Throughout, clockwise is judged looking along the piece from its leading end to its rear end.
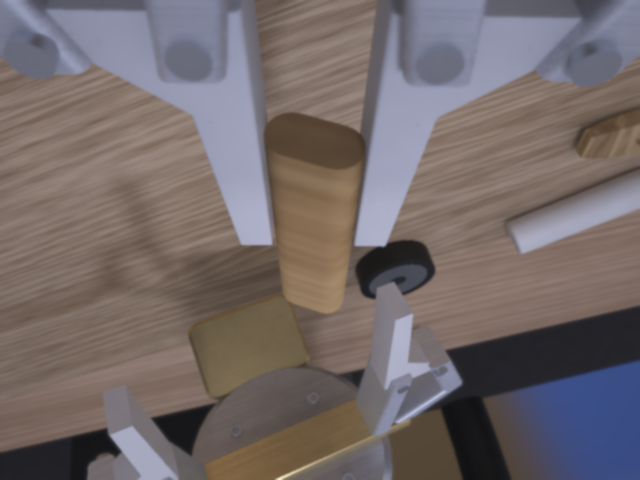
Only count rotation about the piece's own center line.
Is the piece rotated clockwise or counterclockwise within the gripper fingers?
Counterclockwise
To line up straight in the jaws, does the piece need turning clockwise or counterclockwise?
Clockwise
